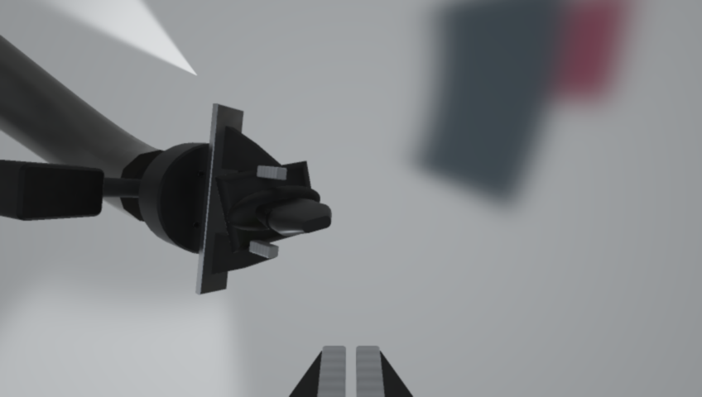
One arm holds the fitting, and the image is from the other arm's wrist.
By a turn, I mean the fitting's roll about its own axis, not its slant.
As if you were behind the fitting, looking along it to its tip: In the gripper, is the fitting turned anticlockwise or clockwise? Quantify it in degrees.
clockwise, 16.8°

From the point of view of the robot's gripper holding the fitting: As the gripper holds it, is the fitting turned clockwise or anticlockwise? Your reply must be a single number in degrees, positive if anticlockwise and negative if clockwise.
-16.8

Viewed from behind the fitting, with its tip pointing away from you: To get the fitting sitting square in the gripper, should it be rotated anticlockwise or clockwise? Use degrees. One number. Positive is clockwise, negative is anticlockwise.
-16.8

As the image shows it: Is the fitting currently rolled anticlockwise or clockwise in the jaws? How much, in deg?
anticlockwise, 16.8°
